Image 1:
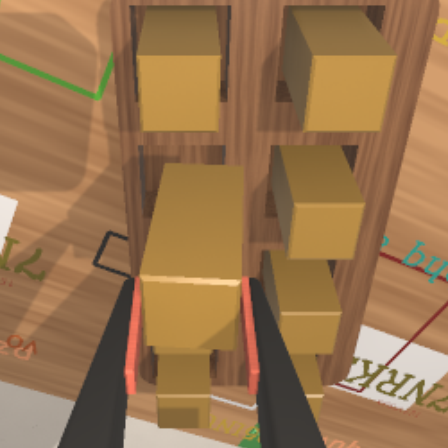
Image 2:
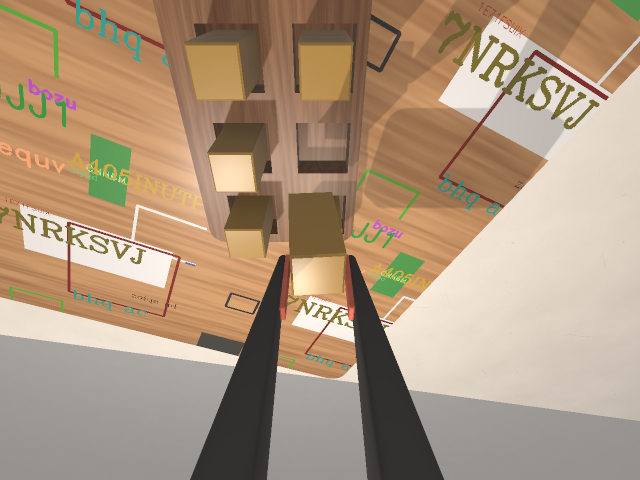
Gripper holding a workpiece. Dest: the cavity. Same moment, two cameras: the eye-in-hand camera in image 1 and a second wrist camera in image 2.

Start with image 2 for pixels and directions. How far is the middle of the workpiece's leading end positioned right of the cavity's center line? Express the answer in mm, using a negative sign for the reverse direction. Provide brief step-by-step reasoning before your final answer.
Tip at [310, 210], cavity at [323, 149]
Gap along the axis ≈ 34.0 mm
Pushed straight in, it lands at [311, 177]
Its miss has a component of 11.6 px left
Scale that way ≈ 1.85 px/mm
Offset = 11.6 / 1.85 = 6.3 mm
Answer: -6.3
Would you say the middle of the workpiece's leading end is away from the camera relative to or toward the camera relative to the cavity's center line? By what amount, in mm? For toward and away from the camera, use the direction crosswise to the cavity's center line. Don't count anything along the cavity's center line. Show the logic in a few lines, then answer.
Image 2: tip at [310, 210], cavity at [323, 149]
Image 1: tip at [203, 196], cavity at [182, 182]
Let g be the gap along the axis, d the offset away from image 2's camera, and s the offset to the right in image 2
s ≈ -6.3 mm
In image 2 it looks 27.7 mm out along the axis: 0.38 g + 0.92 d + 0.04 s = 27.7
In image 1 it looks 3.3 mm out along the axis: 0.52 g - 0.86 d + 0.03 s = 3.3
Solving: g = 33.8 mm, d = 16.4 mm
Answer: 16.4 mm away
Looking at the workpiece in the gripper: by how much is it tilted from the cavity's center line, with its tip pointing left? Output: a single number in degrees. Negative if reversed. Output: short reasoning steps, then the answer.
Tip at [310, 210]
30 mm back along its center line: [315, 250]
If it were straight, that would be at [309, 250]
The difference has a component of 5.9 px right
At about 2.49 px/mm, that's 5.9 / 2.49 = 2.4 mm
Its tail end leans asin(2.4 / 30) = 5° that way, so its tip points left
Answer: 5
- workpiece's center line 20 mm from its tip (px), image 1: [198, 241]
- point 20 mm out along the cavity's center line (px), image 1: [181, 217]
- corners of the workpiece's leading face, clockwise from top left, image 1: [168, 164], [240, 166], [237, 225], [170, 222]
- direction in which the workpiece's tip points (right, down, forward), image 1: [0.08, -0.62, 0.78]
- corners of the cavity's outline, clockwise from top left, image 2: [295, 122], [350, 122], [347, 173], [297, 173]
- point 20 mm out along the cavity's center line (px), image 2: [323, 165]
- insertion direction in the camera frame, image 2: [0.00, -0.61, 0.79]
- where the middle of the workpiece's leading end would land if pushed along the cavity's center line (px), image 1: [202, 137]
